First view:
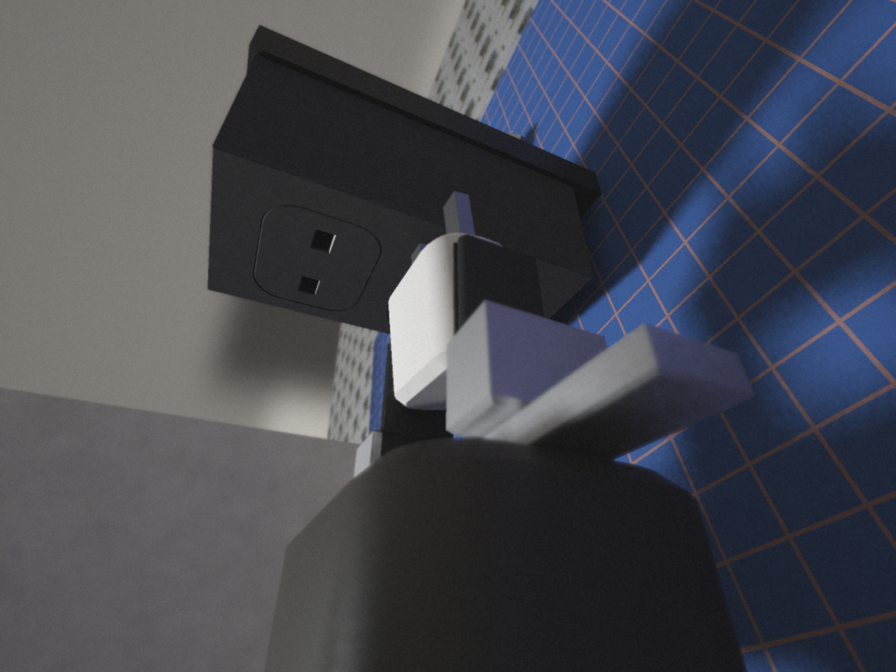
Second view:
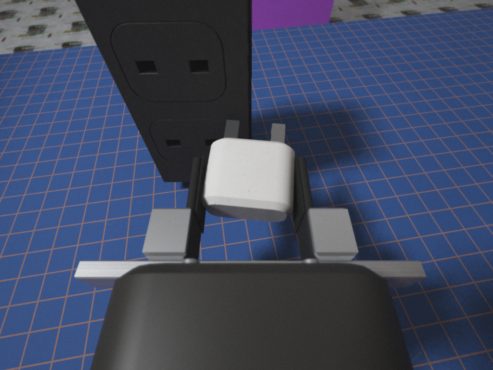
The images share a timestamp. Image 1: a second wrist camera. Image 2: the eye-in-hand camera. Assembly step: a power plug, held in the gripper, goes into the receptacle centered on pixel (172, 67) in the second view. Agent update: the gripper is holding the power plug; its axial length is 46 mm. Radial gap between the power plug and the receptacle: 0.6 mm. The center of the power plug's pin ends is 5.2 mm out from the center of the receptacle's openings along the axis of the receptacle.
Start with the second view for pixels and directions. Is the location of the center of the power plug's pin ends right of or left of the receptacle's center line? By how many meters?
0.0392 m right

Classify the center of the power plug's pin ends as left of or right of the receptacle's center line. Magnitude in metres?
0.0392 m right

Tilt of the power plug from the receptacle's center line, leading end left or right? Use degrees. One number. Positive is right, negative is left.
4

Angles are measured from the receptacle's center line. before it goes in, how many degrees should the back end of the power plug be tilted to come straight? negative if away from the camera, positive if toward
+11°

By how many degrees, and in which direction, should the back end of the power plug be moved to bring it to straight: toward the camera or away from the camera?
11°, toward the camera

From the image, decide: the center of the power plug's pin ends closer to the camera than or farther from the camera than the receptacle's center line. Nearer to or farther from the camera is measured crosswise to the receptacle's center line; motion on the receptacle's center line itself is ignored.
farther

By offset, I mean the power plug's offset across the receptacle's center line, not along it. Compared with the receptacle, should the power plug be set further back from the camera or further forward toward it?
Further forward
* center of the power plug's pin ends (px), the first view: (437, 226)
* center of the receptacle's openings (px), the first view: (315, 265)
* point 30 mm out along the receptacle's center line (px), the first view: (297, 345)
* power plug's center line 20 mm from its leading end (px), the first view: (445, 290)
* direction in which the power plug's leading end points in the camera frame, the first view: [-0.11, -0.90, 0.41]
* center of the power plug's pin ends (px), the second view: (255, 123)
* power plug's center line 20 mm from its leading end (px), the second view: (252, 159)
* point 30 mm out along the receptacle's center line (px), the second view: (158, 116)
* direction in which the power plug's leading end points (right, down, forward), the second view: [0.10, -0.91, 0.41]
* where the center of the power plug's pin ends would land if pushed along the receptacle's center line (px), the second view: (255, 116)
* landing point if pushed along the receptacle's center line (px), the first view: (437, 213)

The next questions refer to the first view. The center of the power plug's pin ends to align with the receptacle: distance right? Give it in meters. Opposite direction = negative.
-0.0330

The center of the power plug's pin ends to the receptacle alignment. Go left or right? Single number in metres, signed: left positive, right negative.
0.0330
